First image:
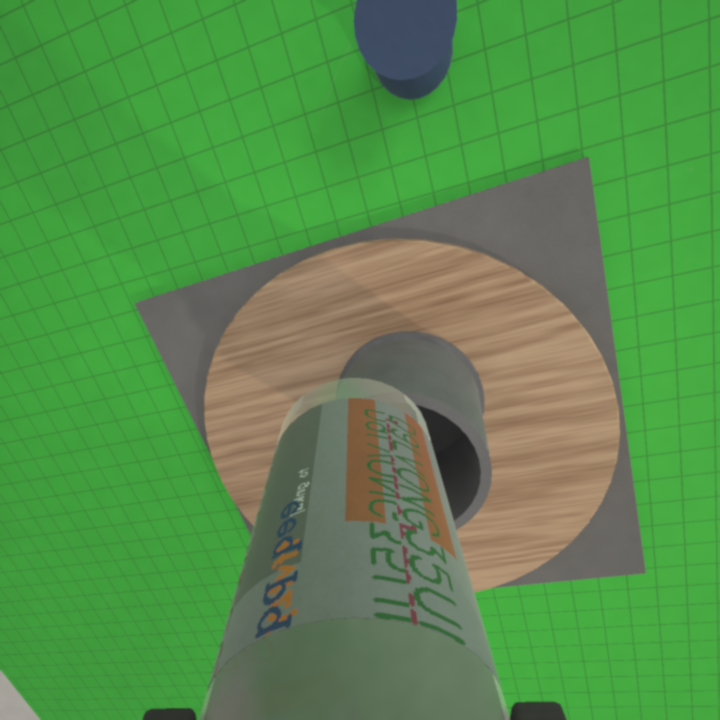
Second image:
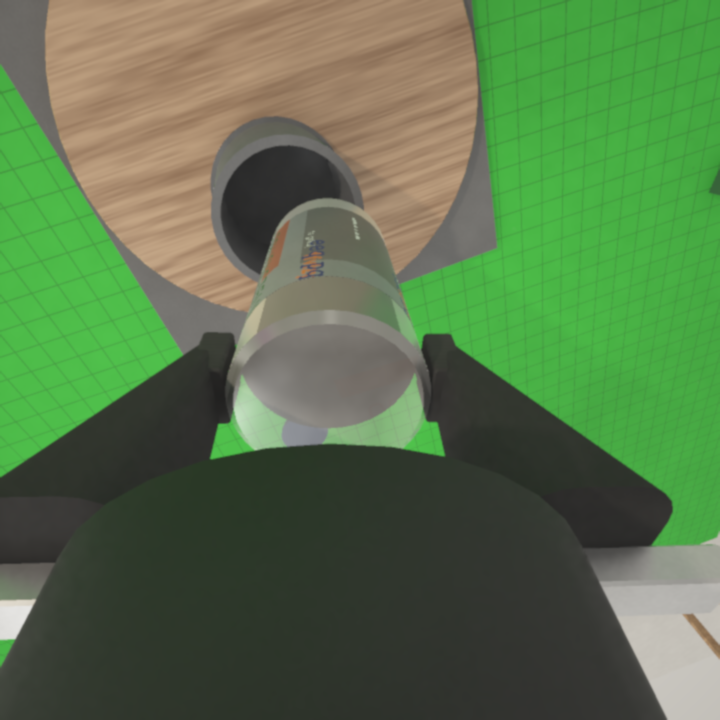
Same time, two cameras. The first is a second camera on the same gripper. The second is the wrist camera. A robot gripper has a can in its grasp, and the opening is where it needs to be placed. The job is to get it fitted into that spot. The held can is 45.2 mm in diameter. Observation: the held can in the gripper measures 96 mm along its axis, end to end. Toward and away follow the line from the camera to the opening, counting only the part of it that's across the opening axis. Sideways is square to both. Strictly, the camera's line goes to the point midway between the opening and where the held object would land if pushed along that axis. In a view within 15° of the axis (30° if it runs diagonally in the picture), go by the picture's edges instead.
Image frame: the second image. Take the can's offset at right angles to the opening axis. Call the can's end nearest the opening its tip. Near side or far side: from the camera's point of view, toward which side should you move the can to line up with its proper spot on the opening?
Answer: Near side

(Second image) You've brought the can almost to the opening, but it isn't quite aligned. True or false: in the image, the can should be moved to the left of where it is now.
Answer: True

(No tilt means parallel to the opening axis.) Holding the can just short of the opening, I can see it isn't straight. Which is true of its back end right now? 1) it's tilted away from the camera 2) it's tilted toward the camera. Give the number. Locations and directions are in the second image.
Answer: 2

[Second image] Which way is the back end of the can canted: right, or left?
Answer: It's canted left.

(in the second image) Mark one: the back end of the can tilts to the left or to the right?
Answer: left
